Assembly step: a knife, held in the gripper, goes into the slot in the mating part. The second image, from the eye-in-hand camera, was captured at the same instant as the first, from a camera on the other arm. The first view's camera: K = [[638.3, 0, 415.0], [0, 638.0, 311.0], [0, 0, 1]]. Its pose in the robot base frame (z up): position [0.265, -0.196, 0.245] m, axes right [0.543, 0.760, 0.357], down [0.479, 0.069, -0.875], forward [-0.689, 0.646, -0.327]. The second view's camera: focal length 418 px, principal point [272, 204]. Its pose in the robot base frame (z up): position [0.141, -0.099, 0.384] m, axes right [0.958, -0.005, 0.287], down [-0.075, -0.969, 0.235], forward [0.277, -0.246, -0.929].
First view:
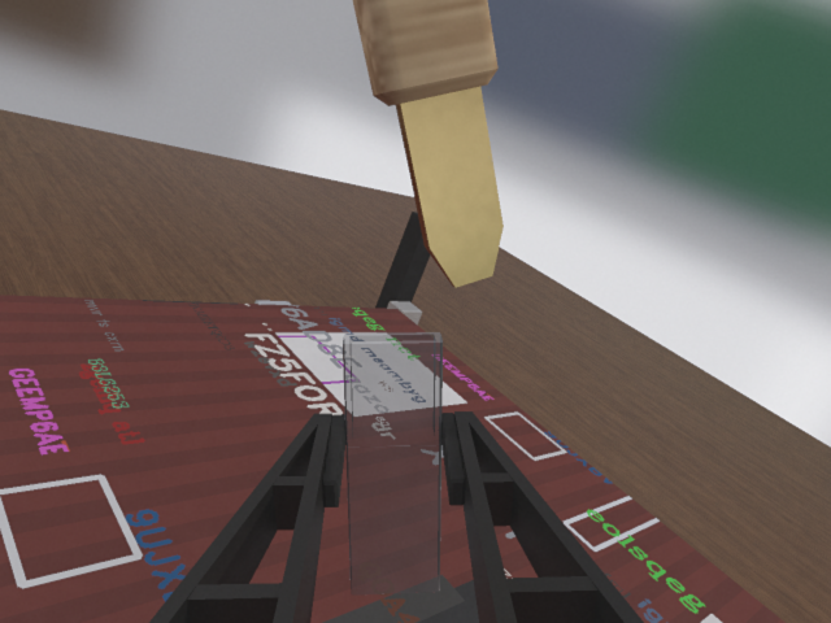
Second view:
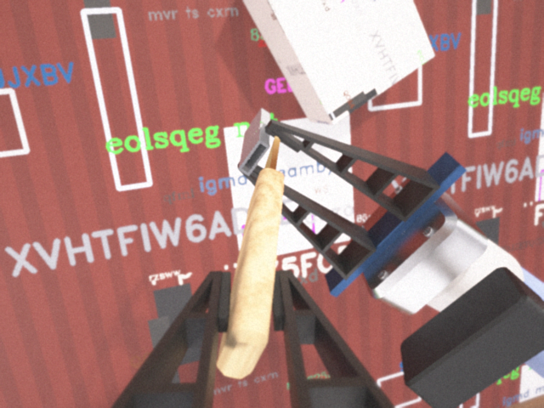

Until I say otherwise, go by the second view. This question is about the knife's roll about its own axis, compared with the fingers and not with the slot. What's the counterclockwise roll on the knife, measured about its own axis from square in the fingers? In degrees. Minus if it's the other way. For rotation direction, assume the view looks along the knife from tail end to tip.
-15
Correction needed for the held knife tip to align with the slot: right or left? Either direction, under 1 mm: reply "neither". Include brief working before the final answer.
Tip at [273, 143], slot at [253, 158]
Gap along the axis ≈ 10.4 mm
Pushed straight in, it lands at [273, 135]
Its miss has a component of 18.9 px right
Scale that way ≈ 2.26 px/mm
Offset = 18.9 / 2.26 = 8.4 mm
=> Left
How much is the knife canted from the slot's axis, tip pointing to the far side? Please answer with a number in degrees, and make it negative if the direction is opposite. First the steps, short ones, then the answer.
If it were straight, the knife would be seen about 20° from end-on
It's seen about 31° from end-on
Its tail end leans 31 - 20 = 11° to the far side, so its tip points to the near side
=> -11
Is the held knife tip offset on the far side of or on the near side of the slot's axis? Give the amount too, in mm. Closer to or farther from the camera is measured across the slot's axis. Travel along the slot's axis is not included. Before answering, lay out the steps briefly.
The second view: tip at [273, 143], slot at [253, 158]
The first view: tip at [472, 281], slot at [392, 338]
Let g be the gap along the axis, d the offset away from the second view's camera, and s the offset to the right in the second view
s ≈ 8.4 mm
In the second view it looks -6.8 mm out along the axis: 0.38 g + 0.93 d - 0.05 s = -6.8
In the first view it looks 9.6 mm out along the axis: 0.95 g - 0.17 d - 0.26 s = 9.6
Solving: g = 10.4 mm, d = -11.1 mm
=> Near side, 11.1 mm
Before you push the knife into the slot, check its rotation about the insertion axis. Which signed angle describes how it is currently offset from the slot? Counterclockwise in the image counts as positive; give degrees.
+18°
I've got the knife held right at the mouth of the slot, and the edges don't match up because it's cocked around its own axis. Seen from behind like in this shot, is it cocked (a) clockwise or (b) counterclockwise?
b
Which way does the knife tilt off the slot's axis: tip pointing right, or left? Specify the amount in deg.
Right, 5°
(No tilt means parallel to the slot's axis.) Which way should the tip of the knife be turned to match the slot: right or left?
Left
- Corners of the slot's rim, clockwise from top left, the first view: [350, 335], [434, 334], [435, 340], [349, 341]
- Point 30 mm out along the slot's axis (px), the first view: [391, 164]
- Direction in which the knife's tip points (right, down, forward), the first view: [0.20, 0.93, 0.31]
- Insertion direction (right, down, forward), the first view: [0.00, 0.96, 0.27]
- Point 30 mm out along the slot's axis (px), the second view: [251, 187]
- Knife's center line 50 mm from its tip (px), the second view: [261, 223]
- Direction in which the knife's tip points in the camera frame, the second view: [0.08, -0.63, 0.77]
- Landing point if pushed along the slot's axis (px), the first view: [471, 338]
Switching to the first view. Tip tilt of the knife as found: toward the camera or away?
As found, the tip is tilted 3° away from the camera.
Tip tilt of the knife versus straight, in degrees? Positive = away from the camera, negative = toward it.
+3°
